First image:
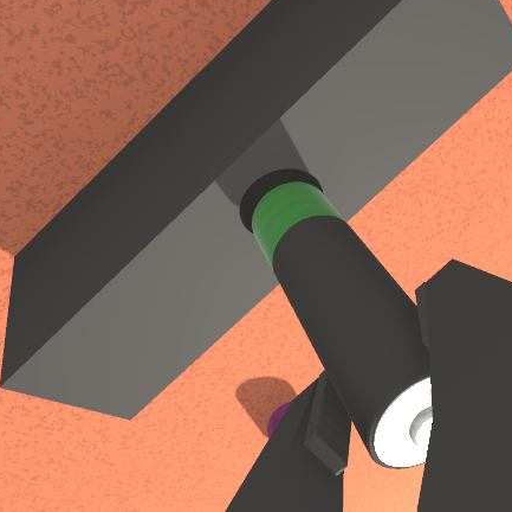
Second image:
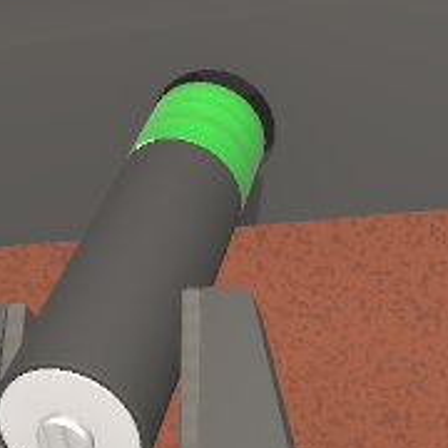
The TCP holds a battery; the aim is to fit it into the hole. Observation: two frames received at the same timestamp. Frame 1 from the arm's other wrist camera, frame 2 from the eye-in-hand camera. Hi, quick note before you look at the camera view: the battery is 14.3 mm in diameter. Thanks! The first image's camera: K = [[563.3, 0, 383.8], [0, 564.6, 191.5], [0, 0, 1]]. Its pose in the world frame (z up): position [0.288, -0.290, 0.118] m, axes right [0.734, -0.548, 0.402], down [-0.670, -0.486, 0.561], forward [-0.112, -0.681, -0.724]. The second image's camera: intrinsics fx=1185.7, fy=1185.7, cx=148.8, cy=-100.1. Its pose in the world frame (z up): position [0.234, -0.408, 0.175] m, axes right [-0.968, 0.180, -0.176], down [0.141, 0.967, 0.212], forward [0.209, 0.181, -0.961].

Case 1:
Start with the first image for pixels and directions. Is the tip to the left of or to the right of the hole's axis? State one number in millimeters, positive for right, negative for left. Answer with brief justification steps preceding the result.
Tip at (290,217), hole at (282,205)
Gap along the axis ≈ 3.2 mm
Pushed straight in, it lands at (285,207)
Its miss has a component of 2.1 px right
Scale that way ≈ 5.51 px/mm
Offset = 2.1 / 5.51 = 0.4 mm
So: 0.4

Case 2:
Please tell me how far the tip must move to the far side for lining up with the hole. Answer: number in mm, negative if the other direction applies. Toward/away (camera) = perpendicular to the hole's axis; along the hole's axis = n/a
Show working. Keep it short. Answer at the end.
The first image: tip at (290,217), hole at (282,205)
The second image: tip at (208,132), hole at (212,129)
Let g be the gap along the axis, d the offset away from the first image's camera, and s the offset to the right in the first image
s ≈ 0.4 mm
In the first image it looks 2.7 mm out along the axis: 0.64 g + 0.77 d = 2.7
In the second image it looks 0.6 mm out along the axis: 0.41 g - 0.91 d + 0.04 s = 0.6
Solving: g = 3.2 mm, d = 0.8 mm
So: -0.8

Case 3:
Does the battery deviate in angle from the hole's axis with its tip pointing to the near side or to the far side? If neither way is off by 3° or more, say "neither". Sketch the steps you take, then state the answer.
If it were straight, the battery would be seen about 41° from end-on
It's seen about 32° from end-on
Its rear end leans 41 - 32 = 9° to the near side, so its tip points to the far side
So: Far side

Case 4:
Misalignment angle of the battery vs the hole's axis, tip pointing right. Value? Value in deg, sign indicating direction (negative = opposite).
-4
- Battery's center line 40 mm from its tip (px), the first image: (387,361)
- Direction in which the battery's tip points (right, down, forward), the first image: [-0.43, -0.41, 0.80]
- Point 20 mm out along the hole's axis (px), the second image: (189,201)
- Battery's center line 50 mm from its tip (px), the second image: (67,433)
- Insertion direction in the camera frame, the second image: [0.18, -0.21, 0.96]
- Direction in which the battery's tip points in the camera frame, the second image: [0.28, -0.34, 0.90]
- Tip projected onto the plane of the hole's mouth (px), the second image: (211,122)

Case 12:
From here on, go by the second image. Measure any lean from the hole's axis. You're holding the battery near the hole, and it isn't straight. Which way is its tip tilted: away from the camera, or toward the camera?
toward

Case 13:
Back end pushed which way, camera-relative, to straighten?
Toward the camera.
